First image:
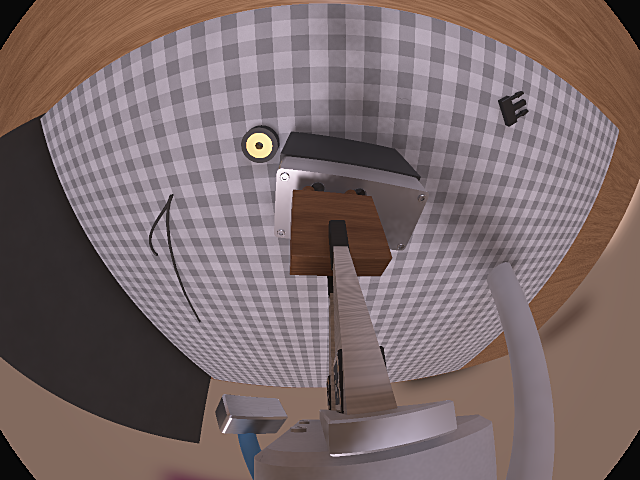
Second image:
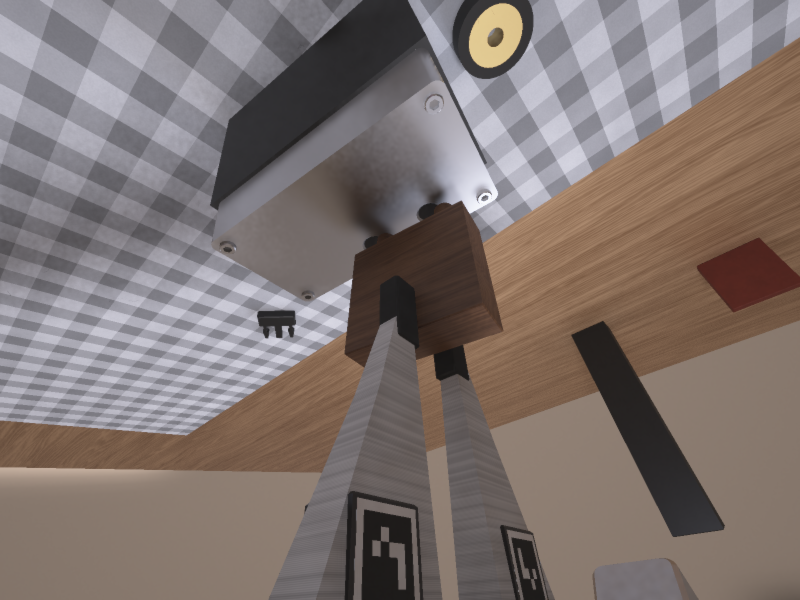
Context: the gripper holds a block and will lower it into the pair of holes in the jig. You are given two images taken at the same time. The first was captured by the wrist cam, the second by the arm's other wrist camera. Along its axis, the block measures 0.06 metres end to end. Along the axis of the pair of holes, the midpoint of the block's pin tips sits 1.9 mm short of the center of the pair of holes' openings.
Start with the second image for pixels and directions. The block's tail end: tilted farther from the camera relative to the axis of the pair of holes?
no
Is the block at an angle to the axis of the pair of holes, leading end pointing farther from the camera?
yes
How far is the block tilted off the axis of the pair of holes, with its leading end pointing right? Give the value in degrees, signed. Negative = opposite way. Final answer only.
8
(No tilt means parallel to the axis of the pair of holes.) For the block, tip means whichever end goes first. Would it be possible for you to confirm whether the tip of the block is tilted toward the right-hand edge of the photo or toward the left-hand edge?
It is tilted toward the right-hand edge.
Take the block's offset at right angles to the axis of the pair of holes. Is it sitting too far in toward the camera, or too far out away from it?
Too far in toward the camera
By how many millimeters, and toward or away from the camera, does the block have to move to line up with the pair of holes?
2 mm away from the camera.
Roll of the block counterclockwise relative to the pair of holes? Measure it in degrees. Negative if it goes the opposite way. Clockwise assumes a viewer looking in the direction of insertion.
0
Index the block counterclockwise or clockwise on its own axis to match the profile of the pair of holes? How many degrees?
0°
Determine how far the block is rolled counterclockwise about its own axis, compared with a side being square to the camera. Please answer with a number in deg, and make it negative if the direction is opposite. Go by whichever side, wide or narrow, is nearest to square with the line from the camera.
28
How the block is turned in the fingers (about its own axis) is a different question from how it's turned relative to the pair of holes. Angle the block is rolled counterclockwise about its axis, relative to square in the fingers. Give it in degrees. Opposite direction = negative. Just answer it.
-8
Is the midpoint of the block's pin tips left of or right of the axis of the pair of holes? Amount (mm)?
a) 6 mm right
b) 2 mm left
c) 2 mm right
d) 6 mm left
a
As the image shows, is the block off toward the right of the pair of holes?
Yes
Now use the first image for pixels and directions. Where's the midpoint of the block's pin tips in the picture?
(329, 192)
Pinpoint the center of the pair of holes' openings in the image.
(338, 192)
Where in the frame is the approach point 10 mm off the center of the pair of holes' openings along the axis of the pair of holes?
(339, 199)
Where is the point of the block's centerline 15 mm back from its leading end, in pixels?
(331, 206)
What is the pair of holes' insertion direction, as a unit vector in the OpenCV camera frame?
[-0.01, -0.64, 0.77]
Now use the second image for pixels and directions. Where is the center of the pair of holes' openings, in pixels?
(400, 229)
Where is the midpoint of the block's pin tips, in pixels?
(414, 225)
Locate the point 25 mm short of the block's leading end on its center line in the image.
(416, 266)
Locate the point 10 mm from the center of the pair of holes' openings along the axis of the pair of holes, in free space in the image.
(404, 245)
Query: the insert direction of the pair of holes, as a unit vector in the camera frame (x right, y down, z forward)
[-0.16, -0.81, 0.57]
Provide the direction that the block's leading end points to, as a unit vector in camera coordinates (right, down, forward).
[-0.01, -0.77, 0.64]
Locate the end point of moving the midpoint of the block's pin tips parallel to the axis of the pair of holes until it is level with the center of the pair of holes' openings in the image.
(413, 222)
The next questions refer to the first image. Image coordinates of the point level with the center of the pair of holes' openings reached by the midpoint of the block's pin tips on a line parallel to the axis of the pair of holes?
(329, 190)
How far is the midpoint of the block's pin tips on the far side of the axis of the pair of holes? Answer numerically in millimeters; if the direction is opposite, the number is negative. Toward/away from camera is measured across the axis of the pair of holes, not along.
-2
